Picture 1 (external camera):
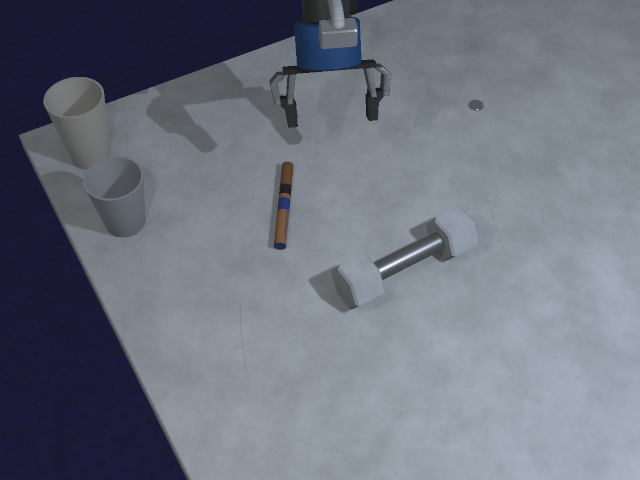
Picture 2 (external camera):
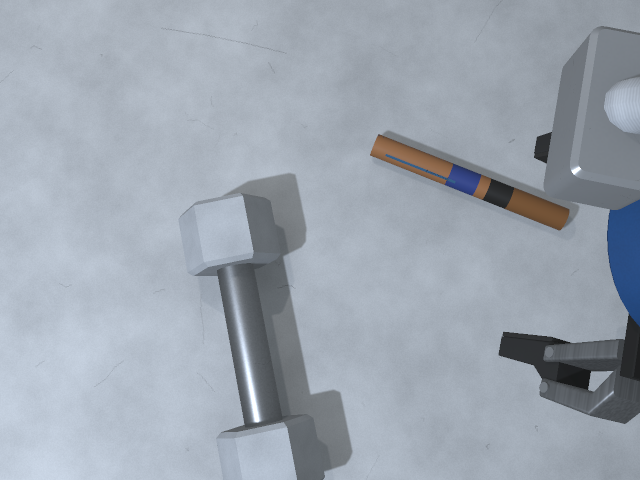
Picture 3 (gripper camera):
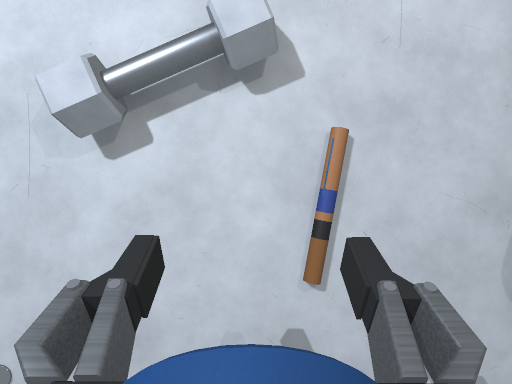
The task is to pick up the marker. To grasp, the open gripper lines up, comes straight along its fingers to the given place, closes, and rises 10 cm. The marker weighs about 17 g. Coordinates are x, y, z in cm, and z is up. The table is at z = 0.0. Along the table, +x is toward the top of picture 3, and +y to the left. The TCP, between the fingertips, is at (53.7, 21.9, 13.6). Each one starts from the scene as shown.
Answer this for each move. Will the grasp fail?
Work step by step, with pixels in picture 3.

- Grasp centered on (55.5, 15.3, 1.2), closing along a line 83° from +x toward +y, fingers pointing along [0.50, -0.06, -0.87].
Open fingertips: (279, 197) and (375, 209)
Their height above the table: 1.2 cm
Way in: clear.
The fingers overlap it by 1.1 cm from their tips.
Width at the pads: 1.5 cm
Once gripped, the pads press on it about 5° from head-on.
Weight: about 17 g
Center of mass: (325, 205)
The pads can hold that.
Answer: No.

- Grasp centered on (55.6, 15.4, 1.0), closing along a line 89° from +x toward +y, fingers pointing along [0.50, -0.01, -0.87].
Open fingertips: (277, 201) and (374, 202)
Their height above the table: 1.0 cm
Way in: clear.
The fingers overlap it by 1.2 cm from their tips.
Width at the pads: 1.7 cm
Once gripped, the pads press on it about 15° from head-on.
Weight: about 17 g
Center of mass: (325, 205)
The pads can hold that.
Answer: No.

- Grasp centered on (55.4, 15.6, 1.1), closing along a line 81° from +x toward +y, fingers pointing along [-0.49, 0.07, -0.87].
Open fingertips: (275, 197) and (372, 211)
Their height above the table: 1.1 cm
Way in: clear.
The fingers overlap it by 1.2 cm from their tips.
Width at the pads: 1.5 cm
Once gripped, the pads press on it head-on.
Weight: about 17 g
Center of mass: (325, 205)
The pads can hold that.
Answer: No.

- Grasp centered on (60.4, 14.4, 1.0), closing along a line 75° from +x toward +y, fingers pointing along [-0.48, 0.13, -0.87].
Open fingertips: (290, 135) and (384, 160)
Their height above the table: 1.0 cm
Way in: clear.
The fingers overlap it by 1.3 cm from their tips.
Width at the pads: 1.6 cm
Once gripped, the pads press on it about 5° from head-on.
Weight: about 17 g
Center of mass: (325, 205)
The pads can hold that.
Answer: No.

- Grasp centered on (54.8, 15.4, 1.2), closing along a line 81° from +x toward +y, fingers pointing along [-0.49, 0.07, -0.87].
Open fingertips: (278, 203) and (374, 218)
Their height above the table: 1.2 cm
Way in: clear.
The fingers overlap it by 1.0 cm from their tips.
Width at the pads: 1.5 cm
Once gripped, the pads press on it head-on.
Weight: about 17 g
Center of mass: (325, 205)
The pads can hold that.
Answer: No.

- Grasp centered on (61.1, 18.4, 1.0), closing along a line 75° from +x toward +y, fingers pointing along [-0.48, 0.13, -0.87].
Open fingertips: (245, 127) and (339, 153)
Their height above the table: 1.0 cm
Way in: a finger hits the marker at (345, 137).
Answer: Yes.
